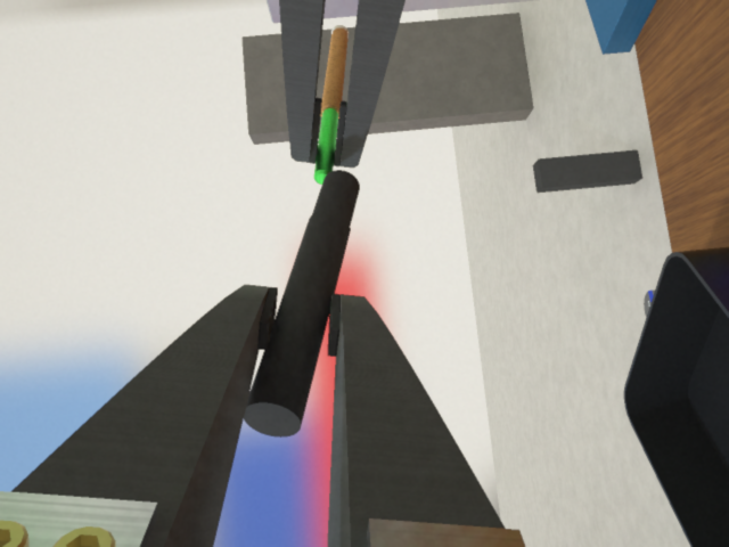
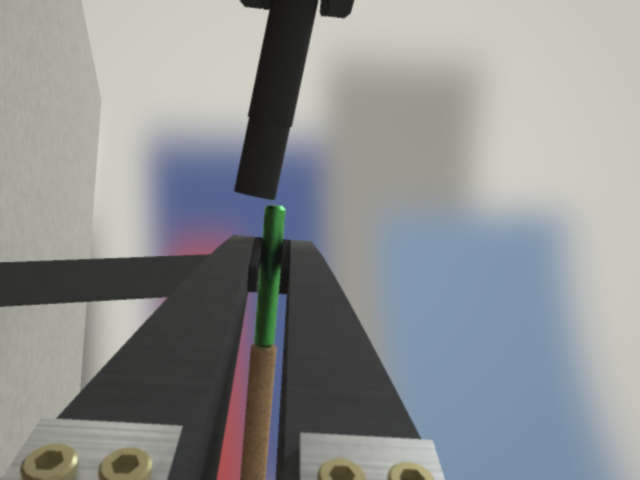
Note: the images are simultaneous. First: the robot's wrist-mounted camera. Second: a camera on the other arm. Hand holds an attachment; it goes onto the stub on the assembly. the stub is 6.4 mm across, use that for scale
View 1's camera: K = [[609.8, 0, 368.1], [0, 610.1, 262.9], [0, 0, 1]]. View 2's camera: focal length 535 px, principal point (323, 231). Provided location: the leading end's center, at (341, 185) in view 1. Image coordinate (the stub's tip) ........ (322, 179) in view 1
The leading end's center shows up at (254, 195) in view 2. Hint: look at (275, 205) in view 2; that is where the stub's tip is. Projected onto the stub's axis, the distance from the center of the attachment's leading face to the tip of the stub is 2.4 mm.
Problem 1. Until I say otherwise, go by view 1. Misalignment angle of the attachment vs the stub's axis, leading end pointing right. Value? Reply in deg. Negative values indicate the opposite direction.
7.1
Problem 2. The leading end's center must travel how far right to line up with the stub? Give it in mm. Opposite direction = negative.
-7
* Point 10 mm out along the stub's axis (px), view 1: (320, 196)
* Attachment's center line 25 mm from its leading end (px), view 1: (327, 231)
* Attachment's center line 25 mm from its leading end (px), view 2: (271, 114)
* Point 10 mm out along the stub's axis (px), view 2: (278, 172)
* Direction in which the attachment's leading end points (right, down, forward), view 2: [-0.21, 0.97, 0.07]
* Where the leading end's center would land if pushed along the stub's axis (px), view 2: (253, 203)
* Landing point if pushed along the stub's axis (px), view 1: (342, 181)
